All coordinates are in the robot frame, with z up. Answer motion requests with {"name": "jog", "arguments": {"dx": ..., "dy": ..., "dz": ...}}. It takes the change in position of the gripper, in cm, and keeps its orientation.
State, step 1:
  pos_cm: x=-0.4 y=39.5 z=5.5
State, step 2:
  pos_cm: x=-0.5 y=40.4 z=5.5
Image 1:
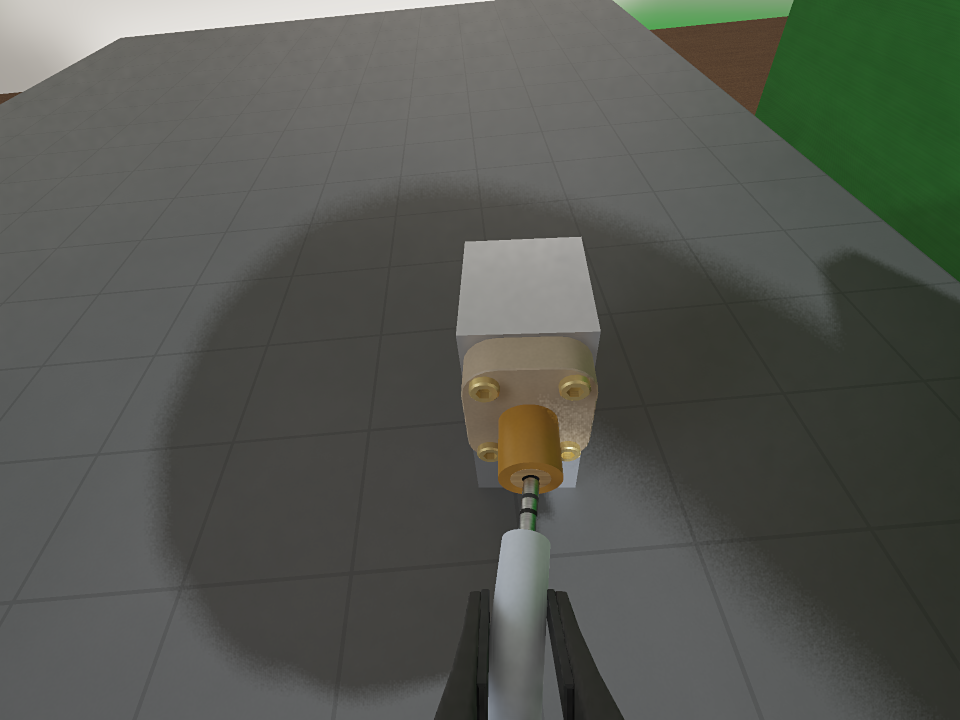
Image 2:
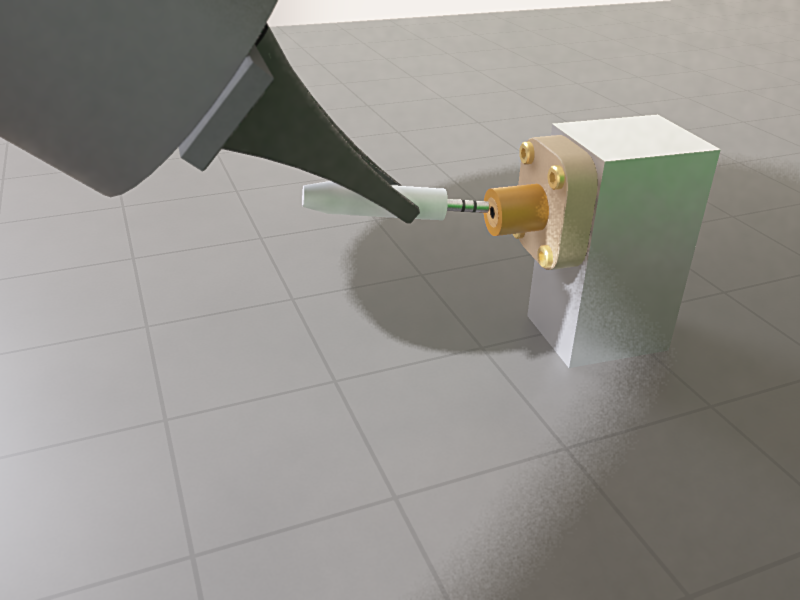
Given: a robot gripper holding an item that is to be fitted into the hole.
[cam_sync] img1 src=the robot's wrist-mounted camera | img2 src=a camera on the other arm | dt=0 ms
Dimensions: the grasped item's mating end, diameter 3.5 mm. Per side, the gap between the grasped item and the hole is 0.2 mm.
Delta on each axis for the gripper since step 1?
x=-0.1 y=0.9 z=0.0
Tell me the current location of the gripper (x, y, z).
x=-0.5 y=40.4 z=5.5
